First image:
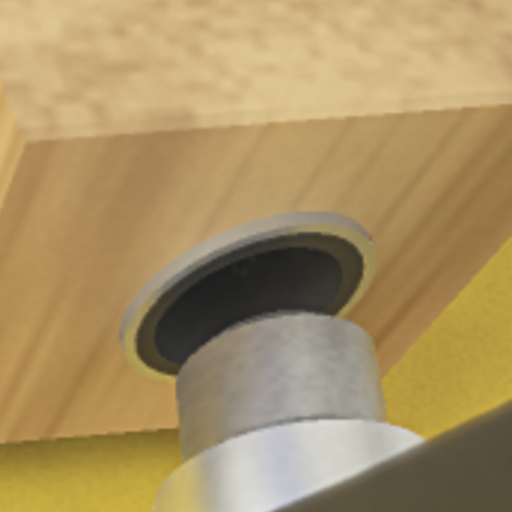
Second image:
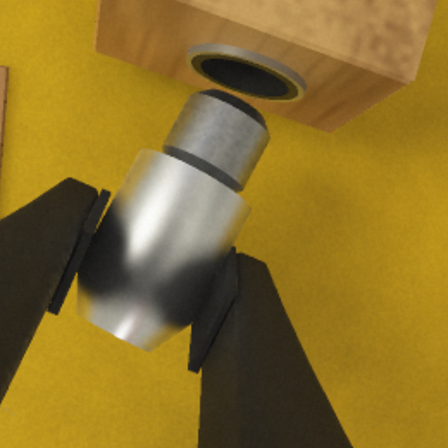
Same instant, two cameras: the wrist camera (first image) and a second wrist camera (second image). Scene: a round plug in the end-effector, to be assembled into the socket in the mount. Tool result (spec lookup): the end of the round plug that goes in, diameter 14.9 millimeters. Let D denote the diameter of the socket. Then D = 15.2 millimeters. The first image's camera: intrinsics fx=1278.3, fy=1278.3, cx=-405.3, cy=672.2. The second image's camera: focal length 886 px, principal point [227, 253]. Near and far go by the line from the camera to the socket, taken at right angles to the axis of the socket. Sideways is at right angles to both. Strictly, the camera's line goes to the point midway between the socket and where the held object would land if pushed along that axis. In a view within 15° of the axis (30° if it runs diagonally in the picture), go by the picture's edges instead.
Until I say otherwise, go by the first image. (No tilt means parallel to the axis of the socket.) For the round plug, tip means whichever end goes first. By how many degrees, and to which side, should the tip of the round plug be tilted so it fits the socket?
9° to the left
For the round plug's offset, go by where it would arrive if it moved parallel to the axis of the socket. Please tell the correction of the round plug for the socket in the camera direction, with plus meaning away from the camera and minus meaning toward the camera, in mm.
+1 mm
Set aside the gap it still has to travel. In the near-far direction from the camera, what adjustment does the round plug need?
Move it farther from the camera.
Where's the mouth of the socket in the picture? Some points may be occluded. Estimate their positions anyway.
[246, 309]
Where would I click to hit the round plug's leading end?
[268, 351]
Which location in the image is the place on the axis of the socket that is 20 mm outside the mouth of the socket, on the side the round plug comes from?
[323, 506]
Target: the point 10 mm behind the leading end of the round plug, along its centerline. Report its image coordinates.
[283, 451]
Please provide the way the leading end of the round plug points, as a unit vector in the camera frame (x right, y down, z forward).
[0.09, -0.91, 0.40]
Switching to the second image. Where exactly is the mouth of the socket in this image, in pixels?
[244, 78]
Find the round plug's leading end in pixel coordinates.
[236, 106]
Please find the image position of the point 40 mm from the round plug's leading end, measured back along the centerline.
[118, 324]
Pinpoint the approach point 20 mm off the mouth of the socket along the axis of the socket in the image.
[209, 193]
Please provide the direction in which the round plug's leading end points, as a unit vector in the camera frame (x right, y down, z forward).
[0.46, -0.88, 0.11]
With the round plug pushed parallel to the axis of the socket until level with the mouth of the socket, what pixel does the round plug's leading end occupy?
[245, 76]
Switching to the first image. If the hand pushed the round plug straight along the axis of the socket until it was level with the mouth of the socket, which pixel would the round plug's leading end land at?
[249, 303]
